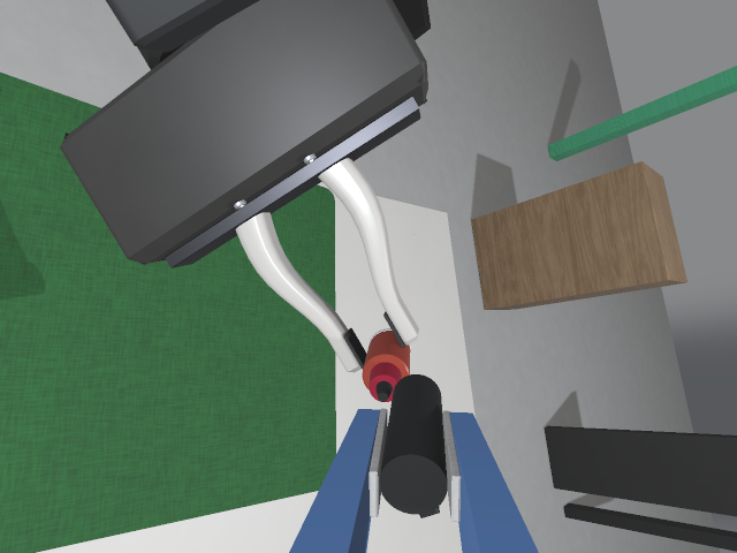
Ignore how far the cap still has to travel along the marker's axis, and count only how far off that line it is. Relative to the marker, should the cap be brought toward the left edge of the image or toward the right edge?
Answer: It should be brought toward the left edge.
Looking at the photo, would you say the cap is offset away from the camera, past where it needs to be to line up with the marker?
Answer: No
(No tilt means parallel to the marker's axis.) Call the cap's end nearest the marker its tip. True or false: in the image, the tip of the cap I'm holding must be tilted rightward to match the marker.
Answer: False
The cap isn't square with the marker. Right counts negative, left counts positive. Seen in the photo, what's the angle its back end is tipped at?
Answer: 2°
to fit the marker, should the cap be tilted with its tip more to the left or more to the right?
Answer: left
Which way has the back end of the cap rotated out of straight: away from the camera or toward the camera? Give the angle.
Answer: Toward the camera, 2°
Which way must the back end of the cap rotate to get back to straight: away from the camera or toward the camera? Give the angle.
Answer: Away from the camera, 2°
